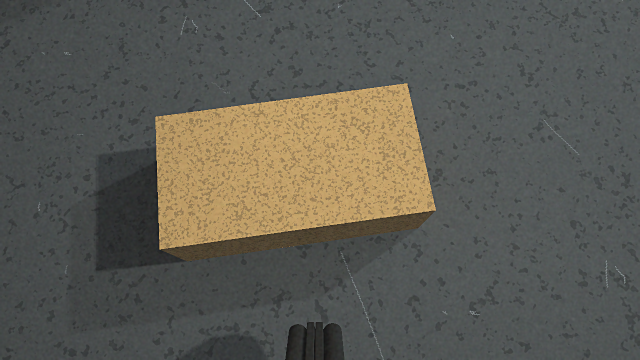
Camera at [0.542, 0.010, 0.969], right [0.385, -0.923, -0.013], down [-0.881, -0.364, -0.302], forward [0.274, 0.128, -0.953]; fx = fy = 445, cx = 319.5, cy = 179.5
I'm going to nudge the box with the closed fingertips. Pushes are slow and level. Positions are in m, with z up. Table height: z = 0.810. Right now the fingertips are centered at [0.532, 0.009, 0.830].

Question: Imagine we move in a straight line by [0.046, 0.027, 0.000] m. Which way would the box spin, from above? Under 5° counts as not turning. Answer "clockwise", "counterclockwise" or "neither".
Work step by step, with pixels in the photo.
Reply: The push goes from [316, 356] to [294, 183].
In the photo, it goes mostly up.
The center of mass is at [293, 175]. Projected to the push's height, it's at [292, 169].
The push's line passes through the center of mass.
Pushing up, through the center of mass, slides it with almost no turn.
Answer: neither

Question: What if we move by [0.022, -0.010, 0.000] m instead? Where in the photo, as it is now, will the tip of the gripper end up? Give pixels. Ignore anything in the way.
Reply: [376, 297]
